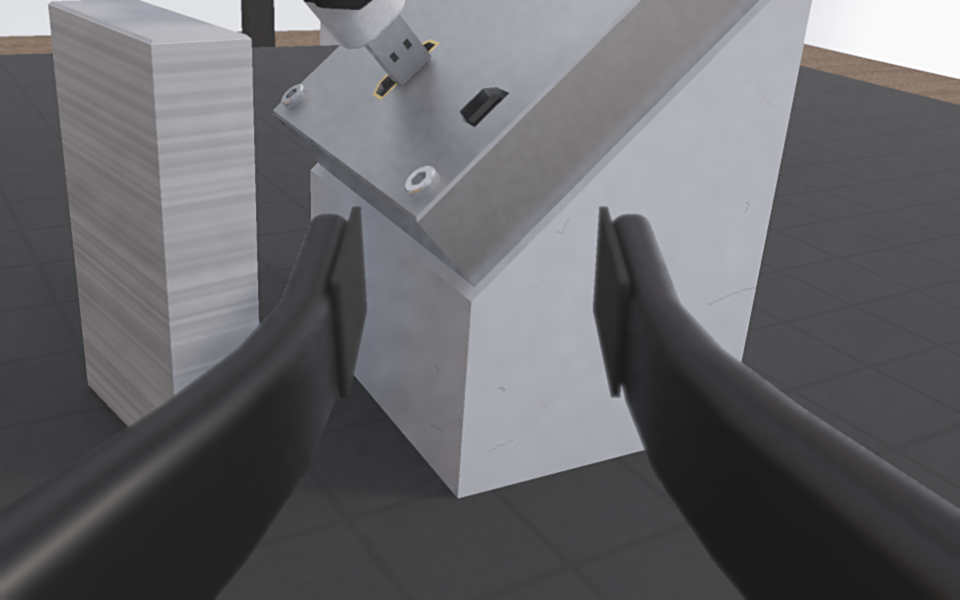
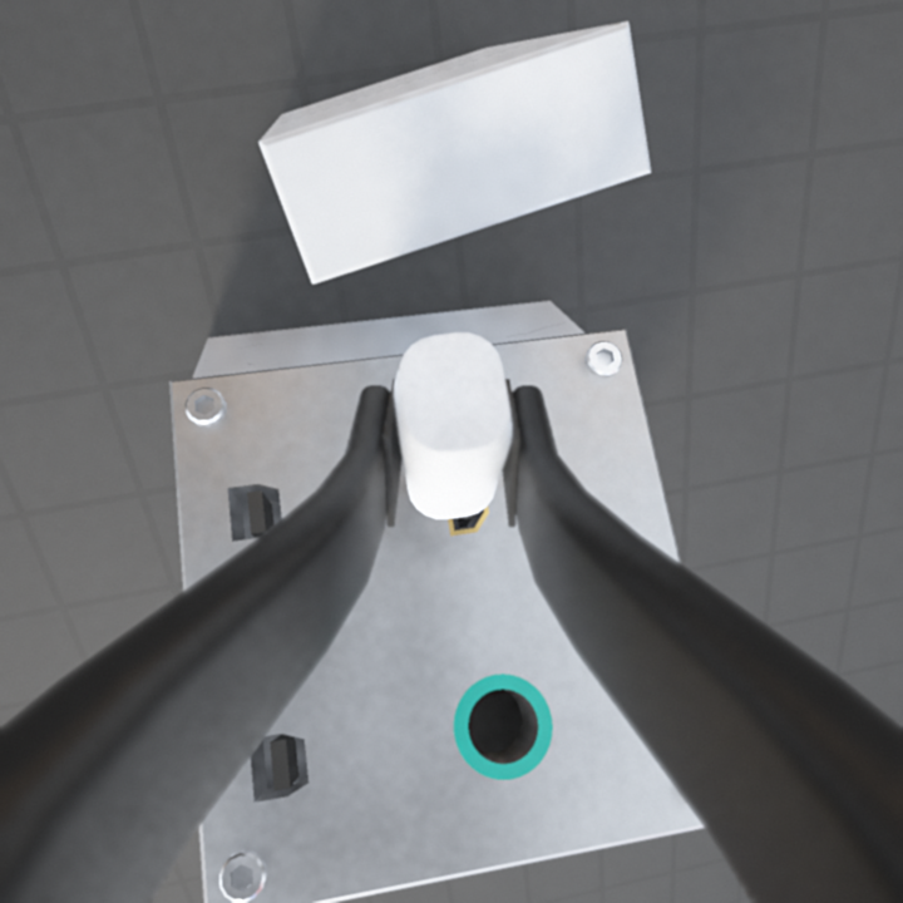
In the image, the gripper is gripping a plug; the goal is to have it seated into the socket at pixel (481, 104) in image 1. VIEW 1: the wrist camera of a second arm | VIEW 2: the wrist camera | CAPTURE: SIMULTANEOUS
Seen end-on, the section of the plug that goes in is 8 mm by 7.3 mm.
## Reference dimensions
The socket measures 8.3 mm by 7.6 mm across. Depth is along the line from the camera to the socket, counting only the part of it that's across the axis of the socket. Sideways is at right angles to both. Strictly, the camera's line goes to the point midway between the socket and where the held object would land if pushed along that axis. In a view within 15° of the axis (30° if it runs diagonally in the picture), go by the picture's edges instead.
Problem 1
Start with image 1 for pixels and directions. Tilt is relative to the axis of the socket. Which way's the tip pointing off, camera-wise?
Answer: Away from the camera.
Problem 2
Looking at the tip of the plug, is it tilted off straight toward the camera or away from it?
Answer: Away
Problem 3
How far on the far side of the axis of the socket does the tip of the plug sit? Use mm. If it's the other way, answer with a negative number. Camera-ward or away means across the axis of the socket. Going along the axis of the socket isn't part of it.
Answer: 28.6
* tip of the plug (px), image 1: (409, 67)
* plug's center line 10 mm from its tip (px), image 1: (379, 29)
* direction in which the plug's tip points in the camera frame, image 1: [0.51, 0.55, 0.65]
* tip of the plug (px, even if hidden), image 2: (448, 486)
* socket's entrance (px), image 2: (255, 510)
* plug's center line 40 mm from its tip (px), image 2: (453, 397)
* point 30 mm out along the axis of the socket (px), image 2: (210, 460)
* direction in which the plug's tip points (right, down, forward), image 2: [-0.02, 0.28, 0.96]
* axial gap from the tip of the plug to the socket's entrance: 0.4 mm
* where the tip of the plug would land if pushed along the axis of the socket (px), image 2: (447, 487)
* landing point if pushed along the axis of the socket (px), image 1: (410, 69)
